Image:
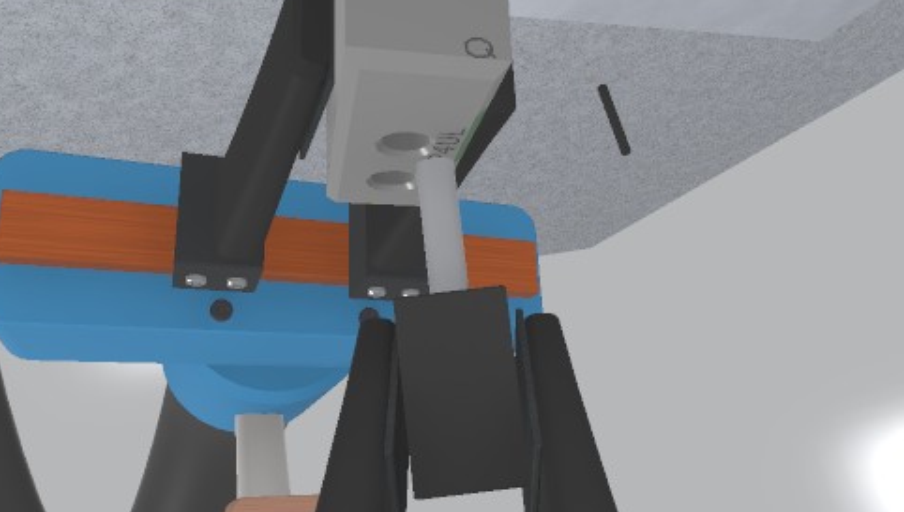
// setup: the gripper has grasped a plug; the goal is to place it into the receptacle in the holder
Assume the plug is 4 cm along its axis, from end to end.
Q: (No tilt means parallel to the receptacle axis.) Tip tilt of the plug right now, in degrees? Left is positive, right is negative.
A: +5°

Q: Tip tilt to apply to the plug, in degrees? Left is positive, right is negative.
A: -5°

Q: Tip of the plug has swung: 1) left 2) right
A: 1

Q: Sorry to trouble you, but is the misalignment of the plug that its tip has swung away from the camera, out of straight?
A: No

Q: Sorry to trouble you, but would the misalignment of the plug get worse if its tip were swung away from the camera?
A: No

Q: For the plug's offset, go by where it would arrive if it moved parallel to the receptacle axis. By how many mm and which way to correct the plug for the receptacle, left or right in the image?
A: 5 mm left

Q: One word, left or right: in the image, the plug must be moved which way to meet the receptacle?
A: left
